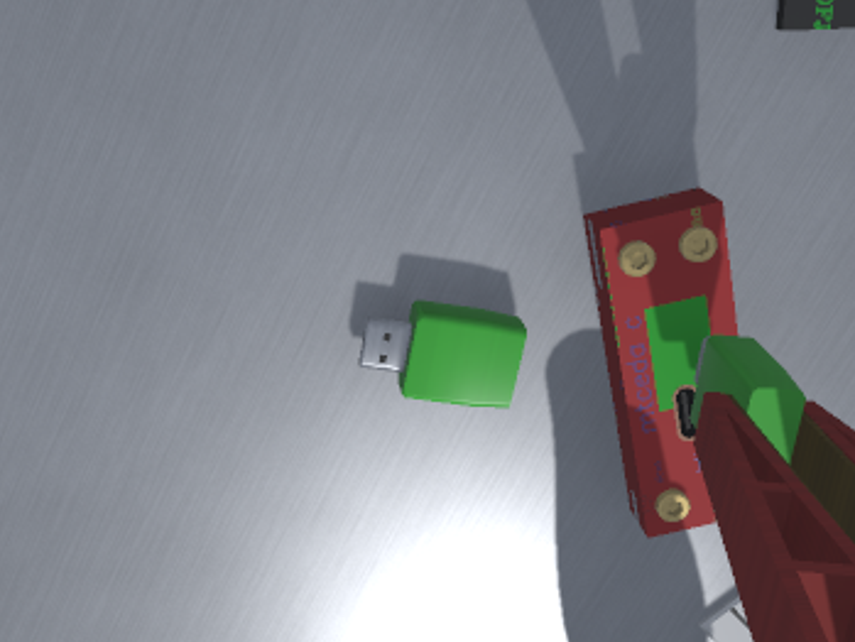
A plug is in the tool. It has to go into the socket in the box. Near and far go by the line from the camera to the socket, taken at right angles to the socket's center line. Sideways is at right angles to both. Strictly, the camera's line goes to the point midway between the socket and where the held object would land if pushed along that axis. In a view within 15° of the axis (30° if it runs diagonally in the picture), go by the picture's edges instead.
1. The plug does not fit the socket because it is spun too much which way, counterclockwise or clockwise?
clockwise
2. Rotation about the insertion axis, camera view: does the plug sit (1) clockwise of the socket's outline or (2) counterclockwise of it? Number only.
1
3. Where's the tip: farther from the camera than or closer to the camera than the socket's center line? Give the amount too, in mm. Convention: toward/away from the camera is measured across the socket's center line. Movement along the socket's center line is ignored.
Closer, 6.2 mm
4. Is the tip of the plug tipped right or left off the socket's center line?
Right
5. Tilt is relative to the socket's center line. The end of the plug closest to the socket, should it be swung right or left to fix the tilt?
It should be swung left.
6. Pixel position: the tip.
x=705, y=360
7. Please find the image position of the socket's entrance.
x=688, y=413
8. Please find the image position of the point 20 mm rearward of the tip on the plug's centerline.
x=756, y=421
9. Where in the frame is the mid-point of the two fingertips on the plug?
x=752, y=422
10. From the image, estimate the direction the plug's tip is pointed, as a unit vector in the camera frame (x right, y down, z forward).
[0.02, -0.30, 0.95]
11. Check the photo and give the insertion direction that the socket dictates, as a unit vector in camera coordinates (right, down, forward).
[-0.05, -0.30, 0.95]
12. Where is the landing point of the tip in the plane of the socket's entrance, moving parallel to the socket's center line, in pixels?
x=701, y=356
